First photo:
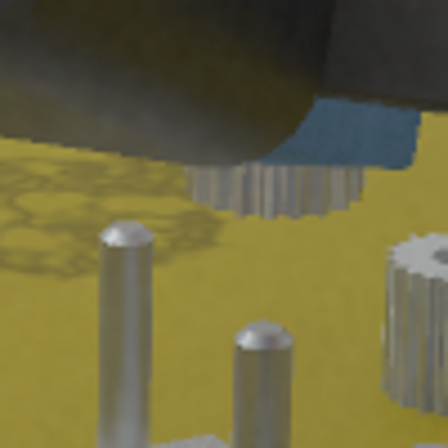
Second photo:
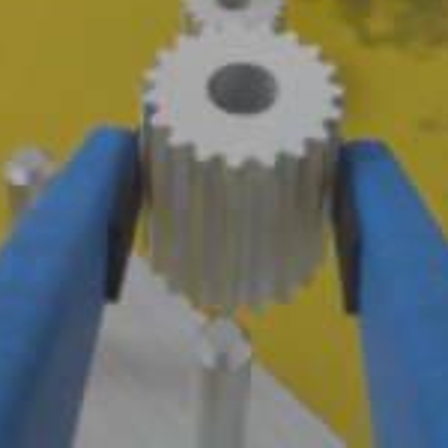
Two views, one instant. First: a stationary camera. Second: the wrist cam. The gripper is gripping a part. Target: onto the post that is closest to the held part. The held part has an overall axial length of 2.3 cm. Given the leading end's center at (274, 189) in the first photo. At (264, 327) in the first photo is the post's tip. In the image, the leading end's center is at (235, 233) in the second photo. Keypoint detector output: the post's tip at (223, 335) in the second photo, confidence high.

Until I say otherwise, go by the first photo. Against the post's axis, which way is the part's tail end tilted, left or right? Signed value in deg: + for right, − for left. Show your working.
Leading end at (274, 189)
10 mm back along its center line: (276, 115)
If it were straight, that would be at (276, 115)
The difference has a component of 0.0 px right
At about 7.89 px/mm, that's 0.0 / 7.89 = 0.0 mm
Its tail end leans asin(0.0 / 10) = 0° that way
Answer: 0

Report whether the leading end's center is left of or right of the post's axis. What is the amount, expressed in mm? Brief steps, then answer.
Leading end at (274, 189), post at (264, 327)
Gap along the axis ≈ 19.2 mm
Pushed straight on, it lands at (270, 329)
Its miss has a component of 6.0 px right
Scale that way ≈ 7.71 px/mm
Offset = 6.0 / 7.71 = 0.8 mm
Answer: right, 0.8 mm

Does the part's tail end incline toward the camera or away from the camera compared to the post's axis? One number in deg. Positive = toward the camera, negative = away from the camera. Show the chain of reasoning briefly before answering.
Leading end at (274, 189)
10 mm back along its center line: (276, 115)
If it were straight, that would be at (276, 115)
The difference has a component of 0.0 px away from the camera
At about 2.42 px/mm, that's 0.0 / 2.42 = 0.0 mm
Its tail end leans asin(0.0 / 10) = 0° that way
Answer: 0

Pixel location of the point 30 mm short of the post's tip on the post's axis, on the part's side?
(270, 107)

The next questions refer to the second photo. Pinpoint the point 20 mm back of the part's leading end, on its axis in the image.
(241, 111)

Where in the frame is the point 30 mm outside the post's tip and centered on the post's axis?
(231, 167)

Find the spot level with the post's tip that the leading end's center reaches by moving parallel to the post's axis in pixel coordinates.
(230, 337)
